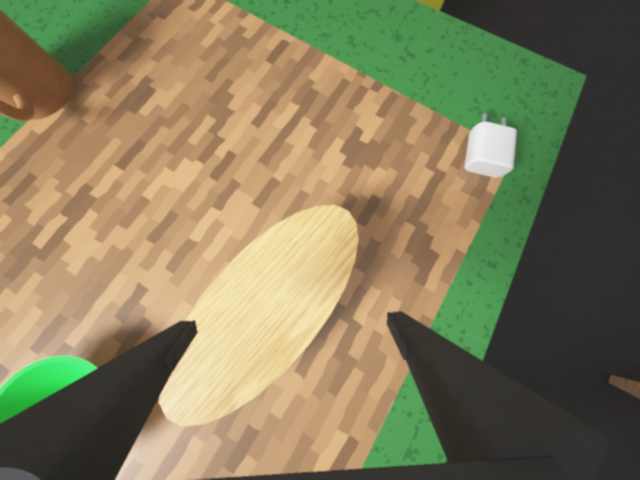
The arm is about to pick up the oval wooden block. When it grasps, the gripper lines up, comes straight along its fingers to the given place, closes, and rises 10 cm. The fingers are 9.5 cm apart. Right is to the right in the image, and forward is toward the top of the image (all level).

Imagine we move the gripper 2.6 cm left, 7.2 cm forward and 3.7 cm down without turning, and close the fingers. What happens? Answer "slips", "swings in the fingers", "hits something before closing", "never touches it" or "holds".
never touches it
